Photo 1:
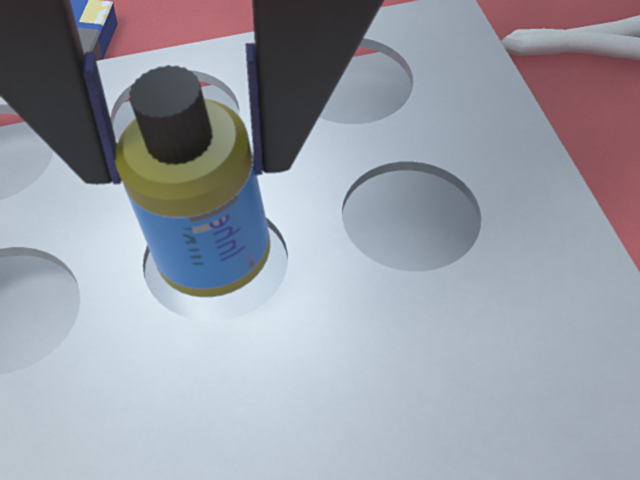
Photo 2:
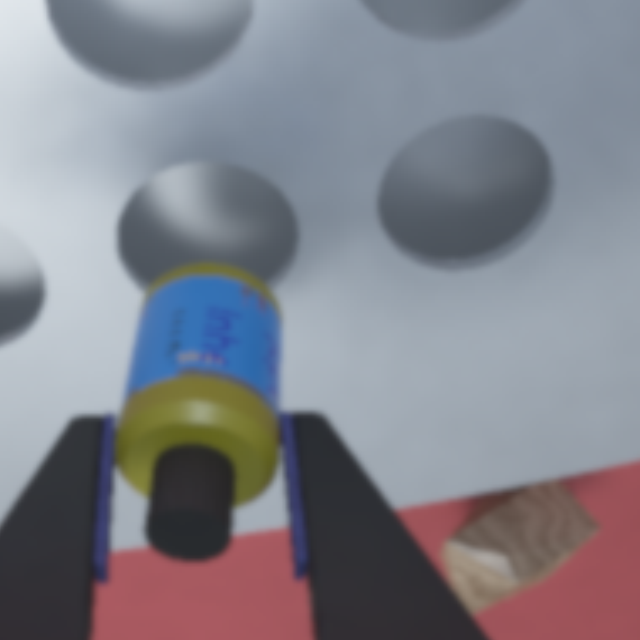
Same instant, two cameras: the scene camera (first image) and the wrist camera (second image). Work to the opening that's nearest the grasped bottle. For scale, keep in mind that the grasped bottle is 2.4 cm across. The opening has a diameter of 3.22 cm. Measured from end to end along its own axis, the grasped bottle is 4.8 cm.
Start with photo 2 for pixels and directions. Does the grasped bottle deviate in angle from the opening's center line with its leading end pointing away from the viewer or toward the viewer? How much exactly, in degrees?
0.3° toward
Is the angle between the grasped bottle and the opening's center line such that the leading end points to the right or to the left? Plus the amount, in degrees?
5.2° right
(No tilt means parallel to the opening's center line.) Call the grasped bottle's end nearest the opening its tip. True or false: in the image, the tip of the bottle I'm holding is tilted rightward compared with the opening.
True
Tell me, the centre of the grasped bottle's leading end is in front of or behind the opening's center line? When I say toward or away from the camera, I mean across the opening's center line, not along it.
Behind
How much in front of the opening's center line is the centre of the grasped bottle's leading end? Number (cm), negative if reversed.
-0.68
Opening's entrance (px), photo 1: [215, 259]
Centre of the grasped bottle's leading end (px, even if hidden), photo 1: [214, 253]
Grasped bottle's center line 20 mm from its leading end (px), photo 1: [196, 193]
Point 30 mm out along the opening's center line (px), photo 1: [203, 170]
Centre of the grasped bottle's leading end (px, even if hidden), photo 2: [211, 313]
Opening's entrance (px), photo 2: [207, 241]
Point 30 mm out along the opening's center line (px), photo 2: [210, 355]
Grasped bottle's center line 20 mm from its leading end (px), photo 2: [202, 395]
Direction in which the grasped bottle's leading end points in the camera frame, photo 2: [0.04, -0.57, 0.82]
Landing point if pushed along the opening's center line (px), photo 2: [210, 272]
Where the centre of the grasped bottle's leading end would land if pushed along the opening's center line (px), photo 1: [218, 284]
